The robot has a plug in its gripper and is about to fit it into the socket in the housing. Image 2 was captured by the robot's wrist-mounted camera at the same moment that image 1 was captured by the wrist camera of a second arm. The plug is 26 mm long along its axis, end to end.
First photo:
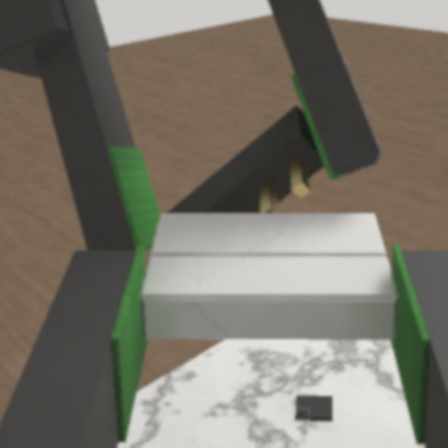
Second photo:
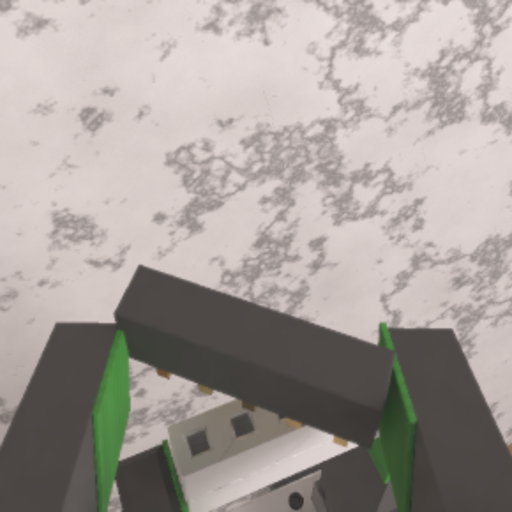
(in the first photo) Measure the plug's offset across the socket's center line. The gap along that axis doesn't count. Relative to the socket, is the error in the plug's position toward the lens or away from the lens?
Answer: Away from the lens

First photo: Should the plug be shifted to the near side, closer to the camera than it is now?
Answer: Yes

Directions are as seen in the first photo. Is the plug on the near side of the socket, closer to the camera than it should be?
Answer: No

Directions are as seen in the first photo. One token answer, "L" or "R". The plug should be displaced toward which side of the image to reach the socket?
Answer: R

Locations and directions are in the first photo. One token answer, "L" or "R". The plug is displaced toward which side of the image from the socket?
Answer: L
